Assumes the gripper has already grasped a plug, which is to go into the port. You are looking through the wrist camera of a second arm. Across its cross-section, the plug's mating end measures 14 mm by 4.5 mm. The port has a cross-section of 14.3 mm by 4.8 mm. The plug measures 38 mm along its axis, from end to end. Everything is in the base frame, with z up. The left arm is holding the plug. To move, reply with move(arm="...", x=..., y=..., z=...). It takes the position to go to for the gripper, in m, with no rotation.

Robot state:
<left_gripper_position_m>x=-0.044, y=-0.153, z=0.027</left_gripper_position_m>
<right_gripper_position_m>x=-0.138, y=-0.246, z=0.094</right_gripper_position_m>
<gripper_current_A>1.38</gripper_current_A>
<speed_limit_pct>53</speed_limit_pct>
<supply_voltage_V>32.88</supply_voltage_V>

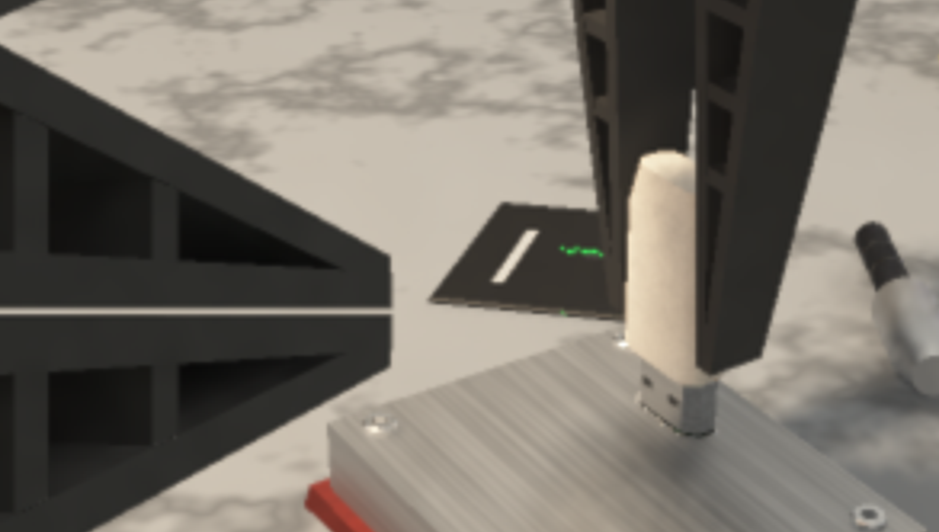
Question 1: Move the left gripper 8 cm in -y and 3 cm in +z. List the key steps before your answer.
Now at x=-0.044, y=-0.153, z=0.027
Move by x=0.000, y=-0.080, z=0.030
x: -0.044 + 0.000 = -0.044
y: -0.153 - 0.080 = -0.233
z: 0.027 + 0.030 = 0.057
=> move(arm="left", x=-0.044, y=-0.233, z=0.057)
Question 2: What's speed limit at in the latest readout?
53%
